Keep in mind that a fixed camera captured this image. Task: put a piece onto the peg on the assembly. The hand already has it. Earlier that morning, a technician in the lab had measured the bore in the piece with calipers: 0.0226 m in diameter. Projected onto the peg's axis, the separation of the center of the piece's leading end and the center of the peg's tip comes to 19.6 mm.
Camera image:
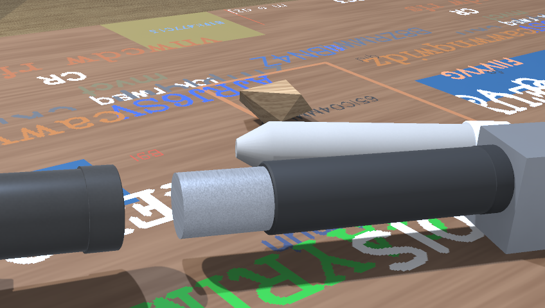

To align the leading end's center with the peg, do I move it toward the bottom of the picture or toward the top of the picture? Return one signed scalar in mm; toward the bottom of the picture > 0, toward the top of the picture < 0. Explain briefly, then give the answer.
Leading end at (115, 207), peg at (177, 205)
Gap along the axis ≈ 19.6 mm
Pushed straight on, it lands at (179, 201)
Its miss has a component of 3.7 px toward the top of the picture
Scale that way ≈ 3.21 px/mm
Offset = 3.7 / 3.21 = 1.2 mm
Answer: 1.2

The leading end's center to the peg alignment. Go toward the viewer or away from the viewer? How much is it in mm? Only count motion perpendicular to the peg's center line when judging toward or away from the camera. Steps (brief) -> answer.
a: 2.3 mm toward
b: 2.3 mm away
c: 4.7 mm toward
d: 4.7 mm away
Leading end at (115, 207), peg at (177, 205)
Gap along the axis ≈ 19.6 mm
Pushed straight on, it lands at (179, 201)
Its miss has a component of 2.8 px toward the viewer
Scale that way ≈ 0.59 px/mm
Offset = 2.8 / 0.59 = 4.7 mm
Answer: d

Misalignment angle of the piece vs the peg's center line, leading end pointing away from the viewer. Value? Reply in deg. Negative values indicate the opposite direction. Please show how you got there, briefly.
If it were straight, the piece would be seen about 84° from end-on
It's seen about 78° from end-on
Its back end leans 84 - 78 = 6° toward the viewer, so its leading end points away from the viewer
Answer: 6

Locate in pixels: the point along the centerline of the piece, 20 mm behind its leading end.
(46, 212)

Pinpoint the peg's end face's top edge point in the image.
(174, 172)

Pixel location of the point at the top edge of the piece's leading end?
(112, 164)

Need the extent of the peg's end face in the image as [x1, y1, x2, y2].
[171, 172, 184, 238]

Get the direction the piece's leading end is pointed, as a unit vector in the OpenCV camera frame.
[0.92, -0.05, 0.40]

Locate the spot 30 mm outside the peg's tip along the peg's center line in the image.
(79, 214)

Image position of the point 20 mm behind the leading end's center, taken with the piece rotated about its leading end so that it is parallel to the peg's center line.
(46, 213)
